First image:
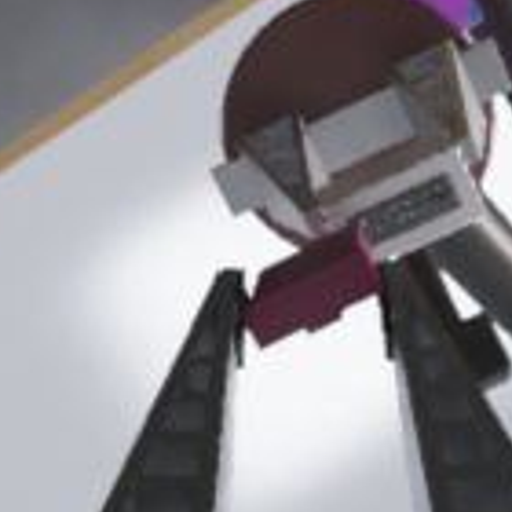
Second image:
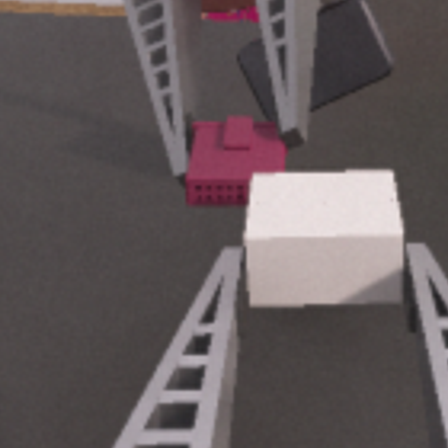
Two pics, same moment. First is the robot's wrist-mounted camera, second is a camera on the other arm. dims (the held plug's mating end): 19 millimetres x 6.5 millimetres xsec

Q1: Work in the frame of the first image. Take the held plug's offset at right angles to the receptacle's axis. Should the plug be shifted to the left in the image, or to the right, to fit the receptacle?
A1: It should be shifted to the right.

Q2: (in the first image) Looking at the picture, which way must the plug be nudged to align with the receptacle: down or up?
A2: Up

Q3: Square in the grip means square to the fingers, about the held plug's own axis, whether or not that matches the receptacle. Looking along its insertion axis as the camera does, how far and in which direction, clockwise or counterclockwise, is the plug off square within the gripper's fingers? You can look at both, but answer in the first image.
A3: It's 24° counterclockwise off square in the fingers.

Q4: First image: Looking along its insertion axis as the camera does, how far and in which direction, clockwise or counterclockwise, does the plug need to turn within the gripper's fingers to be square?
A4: It needs to turn 24° clockwise in the fingers.

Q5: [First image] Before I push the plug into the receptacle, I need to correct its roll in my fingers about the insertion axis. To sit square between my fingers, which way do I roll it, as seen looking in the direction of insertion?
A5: Clockwise

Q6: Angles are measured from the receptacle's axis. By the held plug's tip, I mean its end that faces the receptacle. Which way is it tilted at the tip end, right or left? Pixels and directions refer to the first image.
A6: right

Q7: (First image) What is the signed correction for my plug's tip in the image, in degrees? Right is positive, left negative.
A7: -2°

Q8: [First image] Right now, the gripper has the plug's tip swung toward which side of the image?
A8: Right
